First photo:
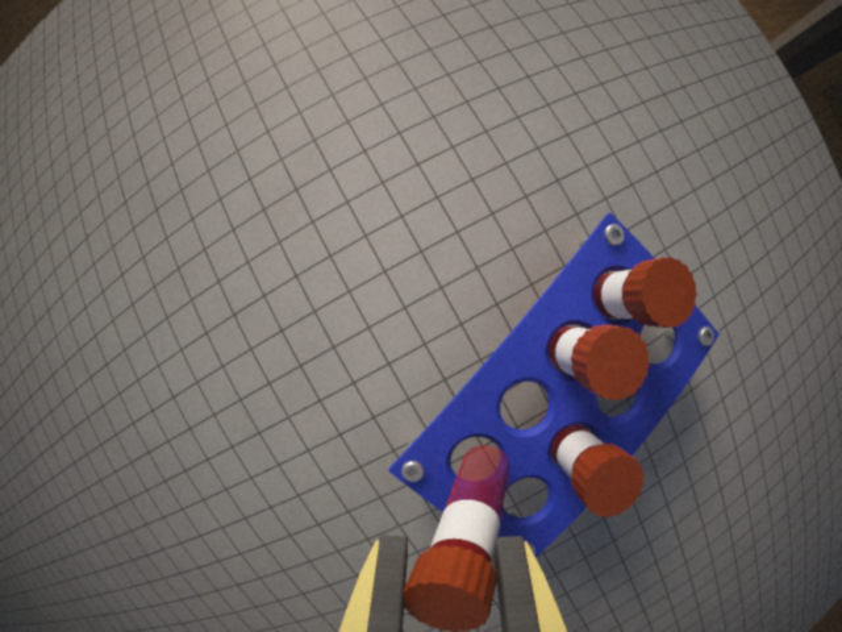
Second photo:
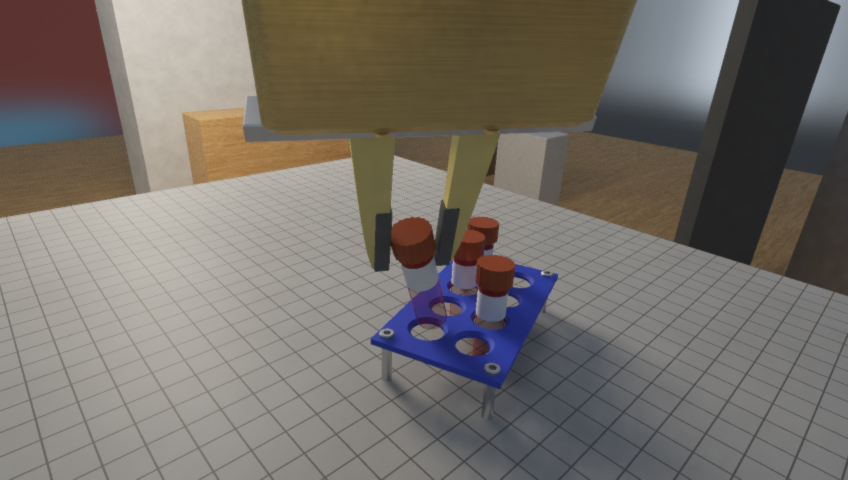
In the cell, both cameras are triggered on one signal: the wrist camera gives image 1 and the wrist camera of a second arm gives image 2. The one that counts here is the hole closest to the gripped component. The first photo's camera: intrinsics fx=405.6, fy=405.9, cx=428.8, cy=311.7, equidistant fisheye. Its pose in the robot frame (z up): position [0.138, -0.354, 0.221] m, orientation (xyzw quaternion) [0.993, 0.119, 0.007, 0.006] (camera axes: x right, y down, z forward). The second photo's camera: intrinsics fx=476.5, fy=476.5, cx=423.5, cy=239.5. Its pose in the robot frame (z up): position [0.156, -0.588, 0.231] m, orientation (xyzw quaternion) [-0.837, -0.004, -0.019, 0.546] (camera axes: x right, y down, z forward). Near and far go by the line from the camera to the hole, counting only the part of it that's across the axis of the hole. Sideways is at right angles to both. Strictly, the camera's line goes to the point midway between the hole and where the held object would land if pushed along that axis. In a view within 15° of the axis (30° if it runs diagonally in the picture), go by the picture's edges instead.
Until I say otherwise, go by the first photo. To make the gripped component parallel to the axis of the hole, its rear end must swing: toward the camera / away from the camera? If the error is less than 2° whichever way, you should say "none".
Toward
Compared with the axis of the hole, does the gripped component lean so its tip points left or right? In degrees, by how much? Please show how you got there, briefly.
Tip at (486, 463)
50 mm back along its center line: (450, 591)
If it were straight, that would be at (523, 555)
The difference has a component of 84.1 px left
At about 5.04 px/mm, that's 84.1 / 5.04 = 16.7 mm
Its rear end leans asin(16.7 / 50) = 20° that way, so its tip points right
Final answer: 20° right
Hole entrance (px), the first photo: (476, 462)
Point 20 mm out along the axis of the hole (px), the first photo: (485, 489)
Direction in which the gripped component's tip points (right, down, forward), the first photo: [0.26, -0.23, 0.94]
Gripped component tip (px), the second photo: (432, 318)
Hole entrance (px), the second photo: (427, 328)
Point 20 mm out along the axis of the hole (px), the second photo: (429, 291)
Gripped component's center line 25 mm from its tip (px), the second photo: (422, 282)
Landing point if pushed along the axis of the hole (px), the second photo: (431, 326)
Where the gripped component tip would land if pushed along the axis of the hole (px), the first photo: (484, 458)
